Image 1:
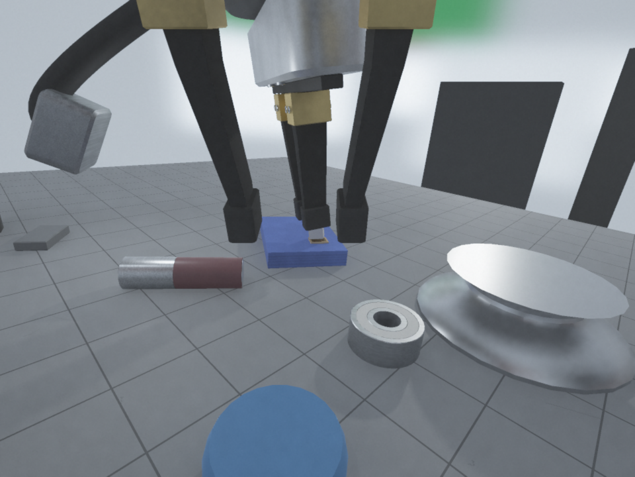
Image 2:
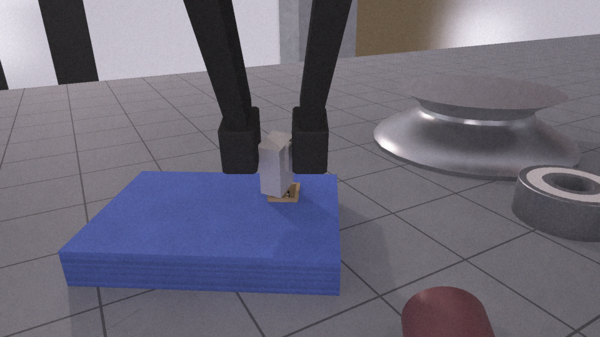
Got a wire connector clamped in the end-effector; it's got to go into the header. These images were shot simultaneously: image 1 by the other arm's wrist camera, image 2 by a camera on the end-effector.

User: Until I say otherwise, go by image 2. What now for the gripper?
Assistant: Swing the wire connector's tail end 10 deg away from the camera, pivoting on its tip. Twist it 19 deg counterclockwise, as seen from its tail end. Shift the wire connector 2.3 mm right. Then push it straight in.
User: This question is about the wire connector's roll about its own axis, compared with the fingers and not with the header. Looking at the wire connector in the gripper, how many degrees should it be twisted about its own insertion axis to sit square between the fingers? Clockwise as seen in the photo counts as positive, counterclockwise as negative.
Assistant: -23°
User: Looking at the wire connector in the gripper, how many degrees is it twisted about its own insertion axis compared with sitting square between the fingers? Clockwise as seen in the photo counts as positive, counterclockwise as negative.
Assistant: 23°
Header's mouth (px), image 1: (318, 239)
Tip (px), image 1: (316, 237)
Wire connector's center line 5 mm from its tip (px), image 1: (316, 230)
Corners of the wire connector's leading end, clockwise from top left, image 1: (310, 235), (324, 234), (323, 238), (309, 239)
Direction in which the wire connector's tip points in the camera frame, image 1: [0.09, 0.91, 0.41]
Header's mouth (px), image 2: (284, 190)
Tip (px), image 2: (277, 188)
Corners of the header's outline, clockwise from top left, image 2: (274, 183), (296, 183), (294, 197), (270, 197)
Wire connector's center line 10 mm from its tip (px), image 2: (276, 163)
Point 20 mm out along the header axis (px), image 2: (282, 136)
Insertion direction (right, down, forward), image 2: [0.01, 0.92, 0.39]
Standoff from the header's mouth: 1.1 mm
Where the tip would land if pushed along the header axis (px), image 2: (277, 191)
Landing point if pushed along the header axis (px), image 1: (316, 238)
